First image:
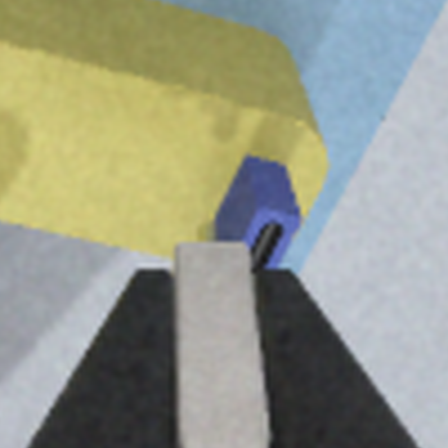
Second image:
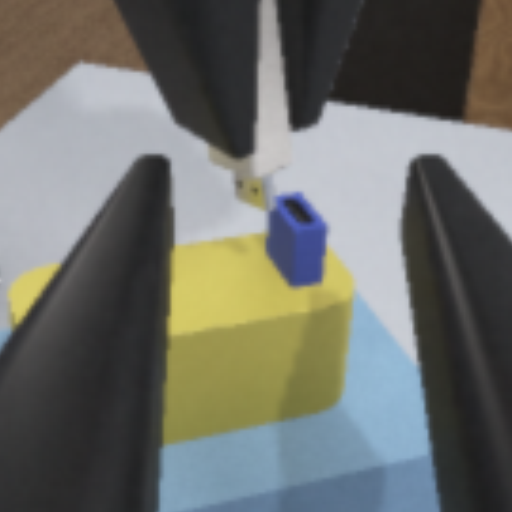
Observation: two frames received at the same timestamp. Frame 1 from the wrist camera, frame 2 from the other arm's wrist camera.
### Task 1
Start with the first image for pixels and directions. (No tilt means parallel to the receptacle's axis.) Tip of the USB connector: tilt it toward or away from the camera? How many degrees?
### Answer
Toward, 9°
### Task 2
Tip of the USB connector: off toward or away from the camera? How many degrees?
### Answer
Away, 9°
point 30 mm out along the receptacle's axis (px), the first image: (309, 438)
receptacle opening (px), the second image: (297, 211)
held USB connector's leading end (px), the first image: (207, 251)
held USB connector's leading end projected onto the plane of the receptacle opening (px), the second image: (255, 217)
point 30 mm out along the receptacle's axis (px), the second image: (311, 32)
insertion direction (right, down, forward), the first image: [-0.10, -0.66, 0.74]
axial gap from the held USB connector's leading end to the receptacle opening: 3 mm
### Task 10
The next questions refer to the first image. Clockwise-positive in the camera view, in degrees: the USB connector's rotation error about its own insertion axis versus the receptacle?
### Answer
-20°
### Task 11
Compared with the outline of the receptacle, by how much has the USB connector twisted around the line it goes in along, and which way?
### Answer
Anticlockwise, 20°.
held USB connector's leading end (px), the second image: (256, 203)
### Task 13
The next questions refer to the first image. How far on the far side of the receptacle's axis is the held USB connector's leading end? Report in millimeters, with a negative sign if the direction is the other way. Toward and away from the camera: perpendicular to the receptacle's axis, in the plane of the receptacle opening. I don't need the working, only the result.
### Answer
-4
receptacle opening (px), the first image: (262, 250)
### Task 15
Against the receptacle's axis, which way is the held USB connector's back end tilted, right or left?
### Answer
left
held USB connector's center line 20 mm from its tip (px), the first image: (214, 355)
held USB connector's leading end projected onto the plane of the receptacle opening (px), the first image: (204, 237)
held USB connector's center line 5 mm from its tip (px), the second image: (252, 174)
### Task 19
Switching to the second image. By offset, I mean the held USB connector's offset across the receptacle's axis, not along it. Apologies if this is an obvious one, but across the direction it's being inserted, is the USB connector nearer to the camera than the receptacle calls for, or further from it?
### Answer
nearer
